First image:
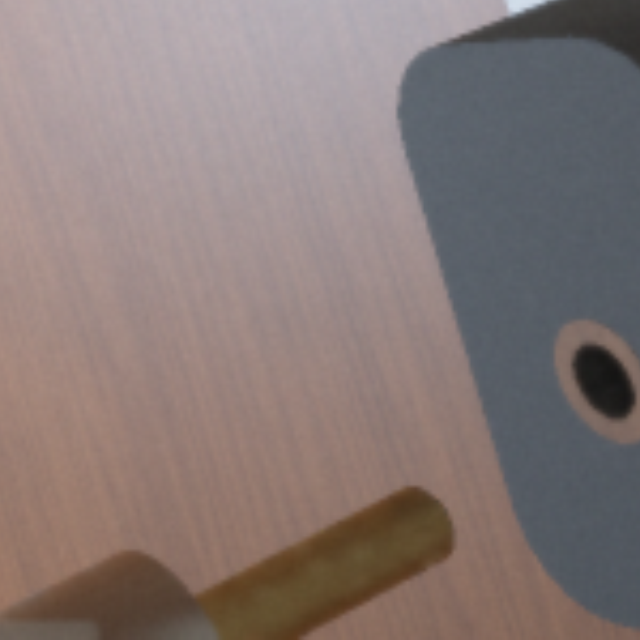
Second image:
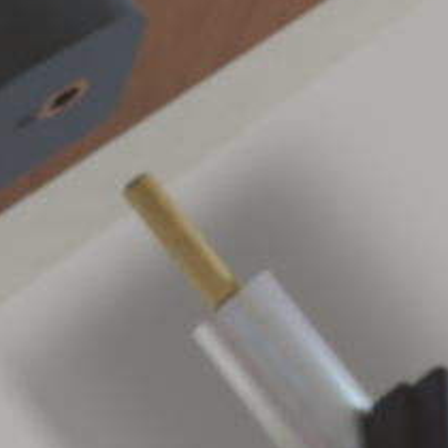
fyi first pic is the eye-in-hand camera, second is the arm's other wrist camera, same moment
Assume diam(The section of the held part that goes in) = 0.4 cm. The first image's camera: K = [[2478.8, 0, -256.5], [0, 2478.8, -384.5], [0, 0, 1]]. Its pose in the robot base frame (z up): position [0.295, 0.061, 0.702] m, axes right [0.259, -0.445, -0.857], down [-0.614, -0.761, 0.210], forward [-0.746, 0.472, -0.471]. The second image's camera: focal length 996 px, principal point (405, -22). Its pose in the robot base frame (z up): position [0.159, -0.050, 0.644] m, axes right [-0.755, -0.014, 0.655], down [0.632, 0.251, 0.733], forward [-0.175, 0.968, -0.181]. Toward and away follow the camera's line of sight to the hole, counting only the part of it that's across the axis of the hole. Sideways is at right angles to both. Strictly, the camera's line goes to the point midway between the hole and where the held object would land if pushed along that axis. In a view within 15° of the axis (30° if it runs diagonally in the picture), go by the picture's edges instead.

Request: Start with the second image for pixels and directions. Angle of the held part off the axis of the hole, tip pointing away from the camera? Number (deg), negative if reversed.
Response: 0
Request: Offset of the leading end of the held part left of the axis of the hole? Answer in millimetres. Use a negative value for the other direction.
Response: -0.6
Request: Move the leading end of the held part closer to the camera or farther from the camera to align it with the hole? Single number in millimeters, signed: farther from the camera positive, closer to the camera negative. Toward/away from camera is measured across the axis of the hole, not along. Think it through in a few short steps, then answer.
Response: The second image: tip at (134, 181), hole at (63, 98)
The first image: tip at (433, 518), hole at (604, 381)
Let g be the gap along the axis, d the offset away from the second image's camera, and s the offset to the right in the second image
s ≈ 0.6 mm
In the second image it looks 12.8 mm out along the axis: 0.95 g + 0.3 d = 12.8
In the first image it looks 2.2 mm across the axis (down is positive): -1.0 d - 0.06 s = 2.2
Solving: g = 14.2 mm, d = -2.2 mm
=> 2.2
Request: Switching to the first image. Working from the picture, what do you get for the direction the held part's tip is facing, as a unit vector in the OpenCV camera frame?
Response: [0.86, -0.21, 0.47]
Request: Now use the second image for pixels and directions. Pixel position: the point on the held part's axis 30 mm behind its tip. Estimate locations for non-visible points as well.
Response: (296, 386)
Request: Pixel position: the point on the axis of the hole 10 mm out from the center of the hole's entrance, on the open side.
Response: (112, 161)
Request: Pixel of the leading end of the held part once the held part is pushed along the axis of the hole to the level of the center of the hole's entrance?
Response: (64, 91)
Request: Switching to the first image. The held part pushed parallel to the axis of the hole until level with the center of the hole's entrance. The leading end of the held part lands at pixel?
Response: (618, 421)
